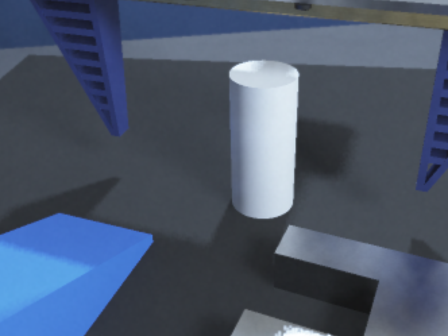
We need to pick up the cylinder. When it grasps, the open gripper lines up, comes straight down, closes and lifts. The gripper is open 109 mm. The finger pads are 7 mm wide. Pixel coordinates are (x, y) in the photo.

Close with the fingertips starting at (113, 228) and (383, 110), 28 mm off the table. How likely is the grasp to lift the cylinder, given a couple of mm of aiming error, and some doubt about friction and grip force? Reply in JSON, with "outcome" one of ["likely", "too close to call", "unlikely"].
{"outcome": "unlikely"}
